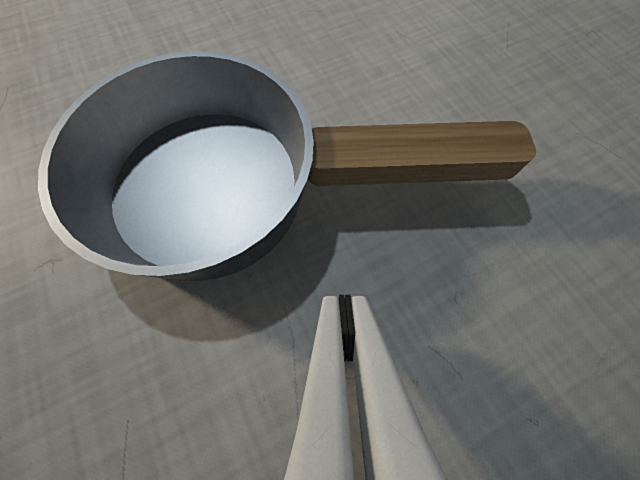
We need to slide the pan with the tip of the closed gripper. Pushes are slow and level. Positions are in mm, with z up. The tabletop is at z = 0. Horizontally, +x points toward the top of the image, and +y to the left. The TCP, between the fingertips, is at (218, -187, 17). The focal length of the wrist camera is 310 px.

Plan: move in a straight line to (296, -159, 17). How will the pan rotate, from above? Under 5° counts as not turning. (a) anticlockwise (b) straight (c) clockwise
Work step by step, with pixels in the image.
The push goes from (343, 308) to (282, 145).
In the image, it goes mostly up.
The center of mass is at (218, 174). Projected to the push's height, it's at (215, 169).
The push's line passes right of the center of mass.
Pushing up, right of the center of mass, turns it counterclockwise.
Answer: a

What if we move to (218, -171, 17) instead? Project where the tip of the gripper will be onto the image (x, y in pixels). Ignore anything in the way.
(303, 308)

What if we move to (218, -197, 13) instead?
(368, 309)

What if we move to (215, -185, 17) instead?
(339, 314)
